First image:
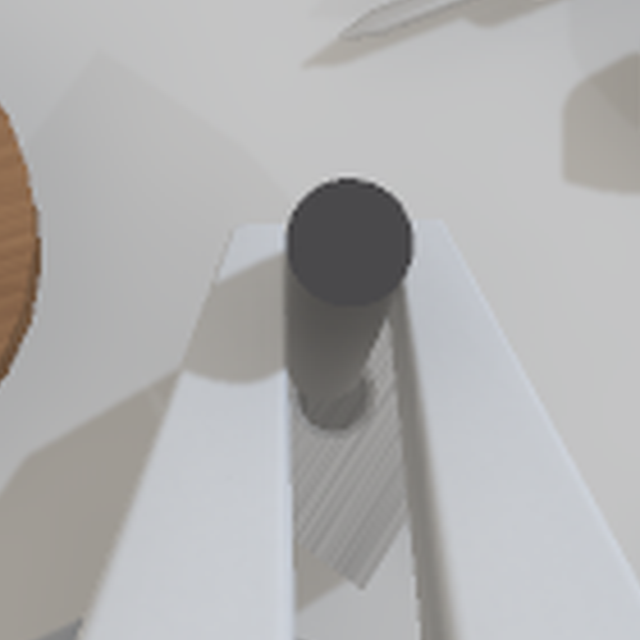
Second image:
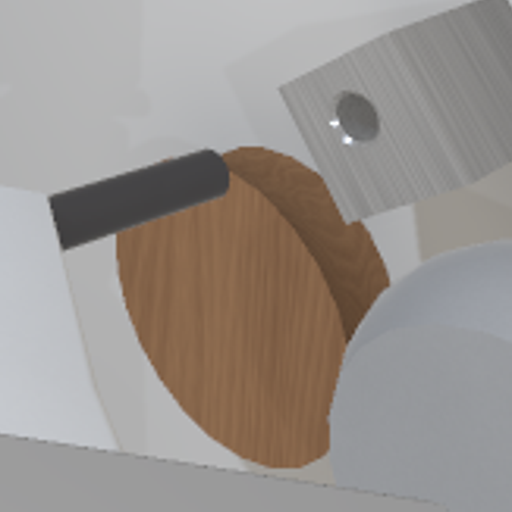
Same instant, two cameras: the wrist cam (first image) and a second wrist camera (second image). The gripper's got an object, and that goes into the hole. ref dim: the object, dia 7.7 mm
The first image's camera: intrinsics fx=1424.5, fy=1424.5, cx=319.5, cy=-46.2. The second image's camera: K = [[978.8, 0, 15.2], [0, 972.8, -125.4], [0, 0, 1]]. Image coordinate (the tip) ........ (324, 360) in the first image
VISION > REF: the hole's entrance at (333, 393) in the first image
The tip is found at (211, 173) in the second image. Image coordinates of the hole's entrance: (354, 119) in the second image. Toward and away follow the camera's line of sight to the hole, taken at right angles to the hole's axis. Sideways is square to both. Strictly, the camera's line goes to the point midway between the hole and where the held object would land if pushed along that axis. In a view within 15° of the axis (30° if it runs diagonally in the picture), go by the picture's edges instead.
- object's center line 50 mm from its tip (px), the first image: (343, 270)
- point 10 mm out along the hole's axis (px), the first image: (331, 389)
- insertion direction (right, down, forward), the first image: [0.03, 0.34, 0.94]
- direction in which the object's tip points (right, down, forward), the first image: [-0.02, 0.38, 0.92]
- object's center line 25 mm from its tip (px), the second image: (90, 212)
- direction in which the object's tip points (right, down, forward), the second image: [0.81, -0.05, 0.58]
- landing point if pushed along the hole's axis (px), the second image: (348, 114)
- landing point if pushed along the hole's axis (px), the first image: (333, 381)
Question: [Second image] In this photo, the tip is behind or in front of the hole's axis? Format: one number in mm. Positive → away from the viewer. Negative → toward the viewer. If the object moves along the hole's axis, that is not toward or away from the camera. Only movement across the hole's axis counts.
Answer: 0.8
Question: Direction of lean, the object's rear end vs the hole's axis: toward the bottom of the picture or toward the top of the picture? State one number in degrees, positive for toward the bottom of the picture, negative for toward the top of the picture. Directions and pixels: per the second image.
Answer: -4
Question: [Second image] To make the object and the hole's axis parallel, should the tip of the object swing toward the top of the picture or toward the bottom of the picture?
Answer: up
